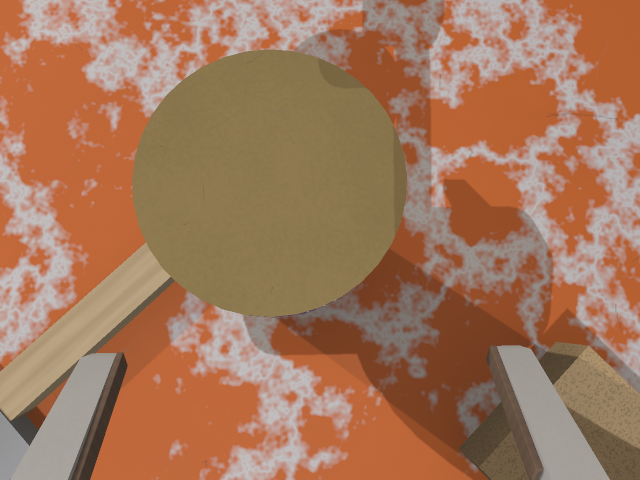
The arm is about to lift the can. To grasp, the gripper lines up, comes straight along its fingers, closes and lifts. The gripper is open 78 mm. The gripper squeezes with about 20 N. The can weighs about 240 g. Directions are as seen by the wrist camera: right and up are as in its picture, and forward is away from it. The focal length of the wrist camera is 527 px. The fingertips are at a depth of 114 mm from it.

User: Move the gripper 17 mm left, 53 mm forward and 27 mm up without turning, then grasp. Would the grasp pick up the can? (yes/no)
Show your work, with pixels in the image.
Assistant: Open fingertips: (132, 233) and (379, 230)
Their height above the table: 68 mm
Way in: clear.
The fingers overlap it by 39 mm from their tips.
Width at the pads: 52 mm
Once gripped, the pads press on it head-on.
Weight: about 240 g
Center of mass: (285, 231)
The pads can hold that.
Answer: yes

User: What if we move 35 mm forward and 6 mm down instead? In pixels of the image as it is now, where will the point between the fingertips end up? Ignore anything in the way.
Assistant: (311, 347)

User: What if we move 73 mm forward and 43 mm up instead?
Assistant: (312, 189)
